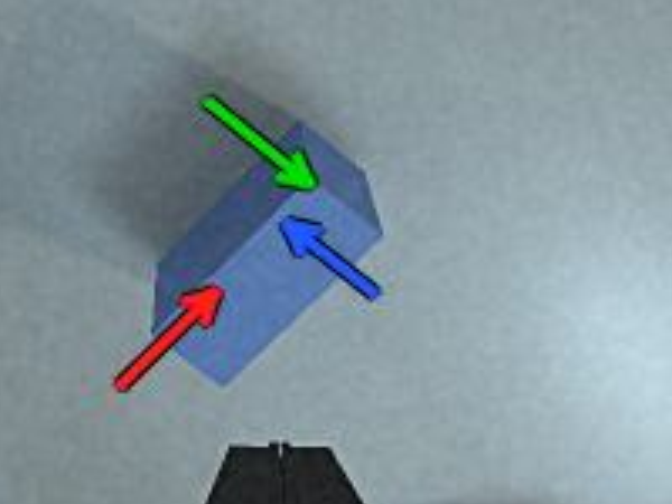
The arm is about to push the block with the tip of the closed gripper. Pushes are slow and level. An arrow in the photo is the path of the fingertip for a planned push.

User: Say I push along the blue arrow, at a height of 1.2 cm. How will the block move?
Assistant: It slides, and turns counterclockwise by about 35° (seen from above).
